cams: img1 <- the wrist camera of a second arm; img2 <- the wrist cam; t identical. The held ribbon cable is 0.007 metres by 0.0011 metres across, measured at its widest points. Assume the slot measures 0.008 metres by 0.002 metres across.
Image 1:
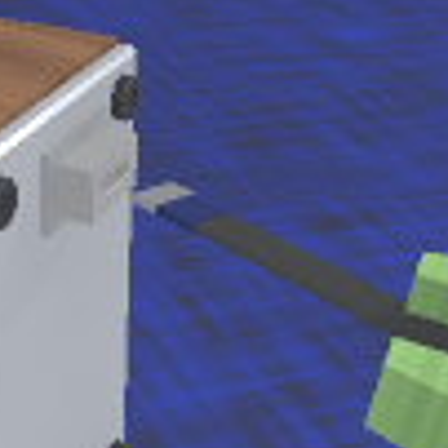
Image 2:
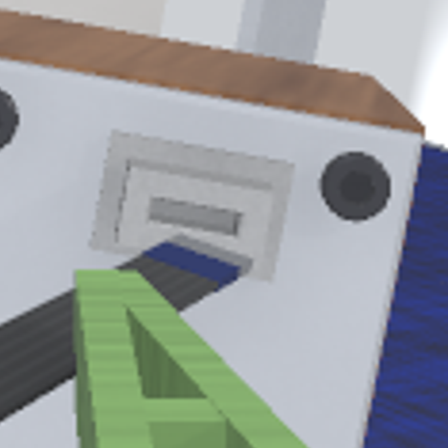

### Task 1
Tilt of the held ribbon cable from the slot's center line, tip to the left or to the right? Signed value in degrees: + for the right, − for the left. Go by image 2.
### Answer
21
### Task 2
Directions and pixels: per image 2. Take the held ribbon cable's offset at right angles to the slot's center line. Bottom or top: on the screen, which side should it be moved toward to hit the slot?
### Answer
top
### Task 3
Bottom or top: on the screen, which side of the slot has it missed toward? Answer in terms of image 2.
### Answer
bottom
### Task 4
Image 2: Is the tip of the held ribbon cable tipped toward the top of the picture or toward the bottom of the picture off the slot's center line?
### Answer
Down
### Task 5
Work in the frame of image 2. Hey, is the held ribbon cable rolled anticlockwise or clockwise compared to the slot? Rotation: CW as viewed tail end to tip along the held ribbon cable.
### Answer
Clockwise
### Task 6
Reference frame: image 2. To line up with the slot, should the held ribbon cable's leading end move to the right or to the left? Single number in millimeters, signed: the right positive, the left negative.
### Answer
-1.6
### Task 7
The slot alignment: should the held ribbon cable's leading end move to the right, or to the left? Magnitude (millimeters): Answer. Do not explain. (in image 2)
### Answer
Left, 1.6 mm
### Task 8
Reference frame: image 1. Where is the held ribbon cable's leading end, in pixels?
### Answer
(151, 192)
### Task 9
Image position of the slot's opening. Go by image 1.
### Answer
(115, 178)
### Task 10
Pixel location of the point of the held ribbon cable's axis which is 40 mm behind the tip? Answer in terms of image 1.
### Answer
(411, 326)
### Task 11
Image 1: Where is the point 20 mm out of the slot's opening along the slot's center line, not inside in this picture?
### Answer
(266, 213)
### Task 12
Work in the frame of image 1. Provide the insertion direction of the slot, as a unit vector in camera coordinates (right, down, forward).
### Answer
[-0.91, -0.29, 0.28]
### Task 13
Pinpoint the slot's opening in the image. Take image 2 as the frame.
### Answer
(194, 218)
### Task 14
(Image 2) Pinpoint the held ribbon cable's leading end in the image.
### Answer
(215, 252)
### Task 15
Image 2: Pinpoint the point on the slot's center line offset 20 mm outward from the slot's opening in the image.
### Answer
(206, 270)
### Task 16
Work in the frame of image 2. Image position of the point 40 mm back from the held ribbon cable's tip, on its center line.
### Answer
(40, 348)
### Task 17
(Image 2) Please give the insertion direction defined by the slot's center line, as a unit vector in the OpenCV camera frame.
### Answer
[0.05, -0.08, 1.00]
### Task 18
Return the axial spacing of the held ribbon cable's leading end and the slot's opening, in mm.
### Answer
4.2 mm
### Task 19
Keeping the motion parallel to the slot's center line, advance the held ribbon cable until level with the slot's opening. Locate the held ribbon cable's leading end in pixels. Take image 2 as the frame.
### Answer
(212, 241)
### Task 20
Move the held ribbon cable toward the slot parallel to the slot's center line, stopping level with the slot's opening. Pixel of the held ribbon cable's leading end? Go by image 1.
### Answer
(121, 185)
